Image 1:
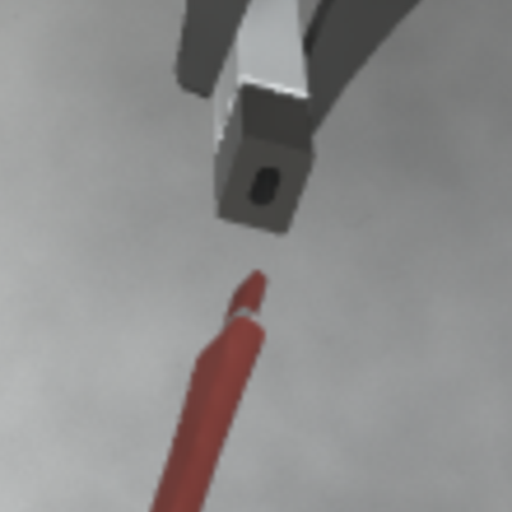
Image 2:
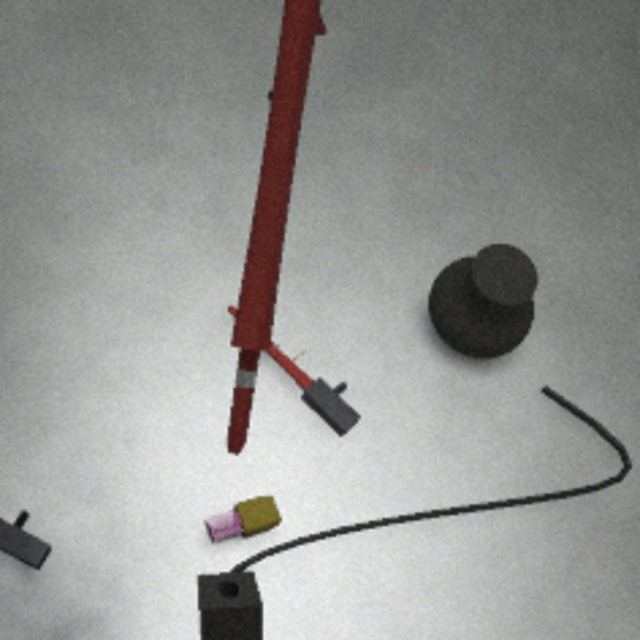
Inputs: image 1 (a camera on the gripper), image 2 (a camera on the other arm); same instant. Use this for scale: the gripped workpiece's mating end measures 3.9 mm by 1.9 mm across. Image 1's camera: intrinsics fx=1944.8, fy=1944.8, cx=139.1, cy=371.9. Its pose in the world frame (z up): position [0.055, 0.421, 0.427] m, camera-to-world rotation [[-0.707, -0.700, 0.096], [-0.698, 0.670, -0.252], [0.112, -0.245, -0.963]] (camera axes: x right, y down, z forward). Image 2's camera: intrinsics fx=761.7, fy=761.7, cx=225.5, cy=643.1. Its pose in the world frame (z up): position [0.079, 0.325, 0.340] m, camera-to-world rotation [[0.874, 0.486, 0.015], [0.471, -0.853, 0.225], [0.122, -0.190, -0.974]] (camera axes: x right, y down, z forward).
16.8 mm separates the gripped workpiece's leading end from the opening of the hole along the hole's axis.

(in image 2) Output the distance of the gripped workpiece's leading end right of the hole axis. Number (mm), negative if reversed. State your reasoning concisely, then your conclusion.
Tip at [234, 452], hole at [228, 589]
Gap along the axis ≈ 16.8 mm
Pushed straight in, it lands at [238, 584]
Its miss has a component of 9.6 px right
Scale that way ≈ 8.03 px/mm
Offset = 9.6 / 8.03 = 1.2 mm
Answer: 1.2
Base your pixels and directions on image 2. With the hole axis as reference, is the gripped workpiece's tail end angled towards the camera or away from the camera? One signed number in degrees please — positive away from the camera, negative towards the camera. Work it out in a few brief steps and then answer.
If it were straight, the gripped workpiece would be seen about 73° from end-on
It's seen about 78° from end-on
Its tail end leans 78 - 73 = 5° away from the camera, so its tip points towards the camera
Answer: 5
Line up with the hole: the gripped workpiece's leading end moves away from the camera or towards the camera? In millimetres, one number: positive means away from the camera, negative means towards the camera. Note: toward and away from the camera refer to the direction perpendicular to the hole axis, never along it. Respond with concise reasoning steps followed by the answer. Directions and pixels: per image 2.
Image 2: tip at [234, 452], hole at [228, 589]
Image 1: tip at [253, 280], hole at [265, 186]
Let g be the gap along the axis, d the offset away from image 2's camera, and s the offset to the right in image 2
s ≈ 1.2 mm
In image 2 it looks 15.5 mm out along the axis: 0.89 g + 0.46 d = 15.5
In image 1 it looks 8.4 mm out along the axis: 0.47 g + 0.79 d - 0.39 s = 8.4
Solving: g = 16.8 mm, d = 1.2 mm
Answer: -1.2
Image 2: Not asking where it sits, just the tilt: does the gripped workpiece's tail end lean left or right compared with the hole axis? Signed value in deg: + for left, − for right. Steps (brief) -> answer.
Tip at [234, 452]
30 mm back along its center line: [281, 142]
If it were straight, that would be at [226, 135]
The difference has a component of 56.1 px right
At about 10.54 px/mm, that's 56.1 / 10.54 = 5.3 mm
Its tail end leans asin(5.3 / 30) = 10° that way, so its tip points left
Answer: -10
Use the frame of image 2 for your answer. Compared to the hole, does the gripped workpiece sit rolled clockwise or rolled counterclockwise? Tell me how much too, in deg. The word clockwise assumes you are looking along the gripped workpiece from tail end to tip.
Hard to tell from this view: somewhere between 39 degrees clockwise and 8 degrees clockwise. I'd look again from closer, or from another side.
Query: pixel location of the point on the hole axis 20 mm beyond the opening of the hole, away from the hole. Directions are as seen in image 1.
[271, 292]
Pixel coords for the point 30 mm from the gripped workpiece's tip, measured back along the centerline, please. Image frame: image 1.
[185, 480]
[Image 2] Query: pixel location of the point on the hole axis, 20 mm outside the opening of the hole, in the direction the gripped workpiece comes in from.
[223, 427]
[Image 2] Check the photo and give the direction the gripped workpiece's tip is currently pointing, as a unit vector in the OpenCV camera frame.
[-0.15, 0.89, 0.43]
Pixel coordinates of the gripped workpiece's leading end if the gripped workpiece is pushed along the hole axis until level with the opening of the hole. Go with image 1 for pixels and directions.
[248, 192]
